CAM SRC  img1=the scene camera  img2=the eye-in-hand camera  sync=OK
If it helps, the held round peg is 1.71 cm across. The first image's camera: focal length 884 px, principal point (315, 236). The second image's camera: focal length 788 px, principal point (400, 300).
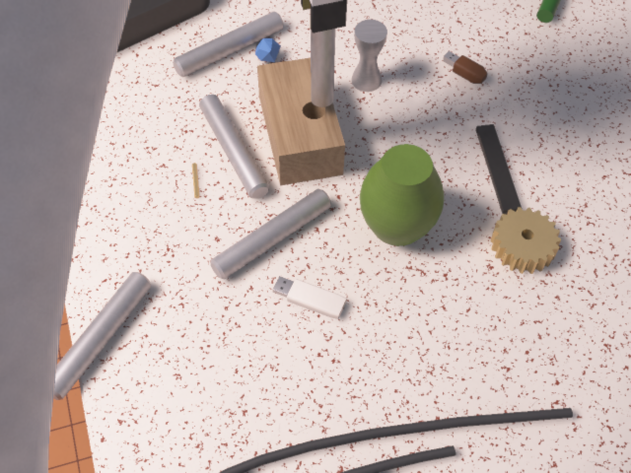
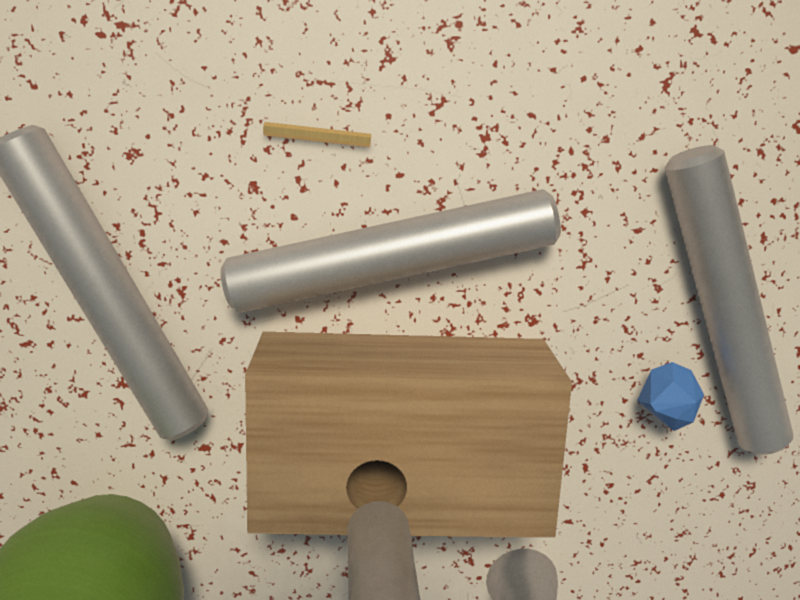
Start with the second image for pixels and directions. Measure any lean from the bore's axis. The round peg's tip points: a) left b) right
a
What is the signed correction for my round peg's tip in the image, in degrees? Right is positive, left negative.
2°
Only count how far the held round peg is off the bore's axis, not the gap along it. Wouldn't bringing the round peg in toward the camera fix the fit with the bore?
Yes
